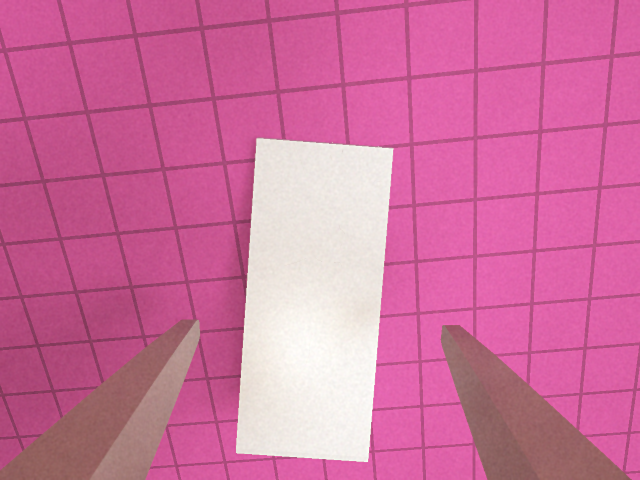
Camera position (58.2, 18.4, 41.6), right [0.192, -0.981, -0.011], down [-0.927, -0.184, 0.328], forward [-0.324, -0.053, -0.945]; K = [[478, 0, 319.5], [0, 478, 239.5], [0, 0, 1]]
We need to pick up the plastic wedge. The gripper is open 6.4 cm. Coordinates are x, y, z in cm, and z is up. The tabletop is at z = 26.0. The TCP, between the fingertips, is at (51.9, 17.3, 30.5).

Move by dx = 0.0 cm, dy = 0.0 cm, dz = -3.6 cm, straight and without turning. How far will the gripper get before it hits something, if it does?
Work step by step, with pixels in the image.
Path of the gripper's tip: (320, 329) to (321, 274)
Height above the table: 4.5 cm to 0.8 cm
Nothing is in the way.
Answer: All the way
